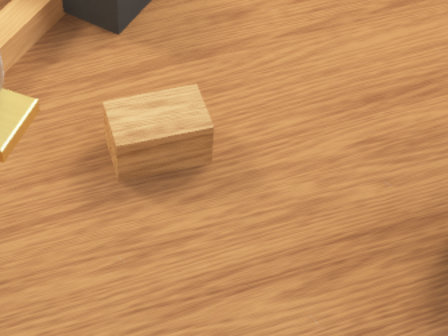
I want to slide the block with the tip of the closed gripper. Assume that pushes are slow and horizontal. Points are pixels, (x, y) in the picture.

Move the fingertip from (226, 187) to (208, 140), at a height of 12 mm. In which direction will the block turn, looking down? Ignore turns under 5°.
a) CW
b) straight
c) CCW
c
